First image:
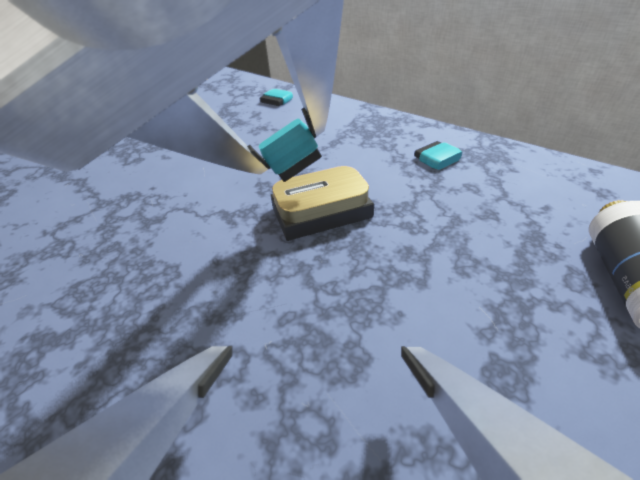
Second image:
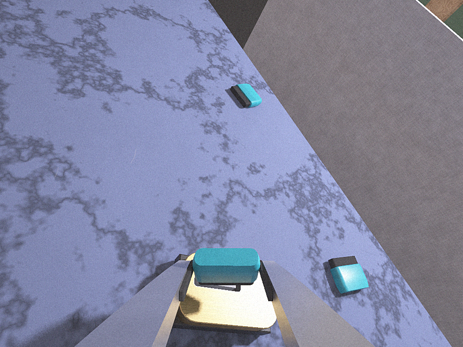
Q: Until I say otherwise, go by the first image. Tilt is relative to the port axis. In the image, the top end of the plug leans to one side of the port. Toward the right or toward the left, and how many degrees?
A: Toward the left, 24°
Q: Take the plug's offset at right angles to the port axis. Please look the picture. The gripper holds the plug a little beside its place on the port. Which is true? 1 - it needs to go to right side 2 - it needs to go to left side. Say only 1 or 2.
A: 1
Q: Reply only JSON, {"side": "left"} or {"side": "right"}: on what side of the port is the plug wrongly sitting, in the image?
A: {"side": "left"}
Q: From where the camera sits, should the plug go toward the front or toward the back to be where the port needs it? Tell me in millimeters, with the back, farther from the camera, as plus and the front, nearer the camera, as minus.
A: +3.6 mm
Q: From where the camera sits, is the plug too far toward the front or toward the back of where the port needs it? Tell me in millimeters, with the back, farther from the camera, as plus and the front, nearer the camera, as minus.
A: -3.6 mm
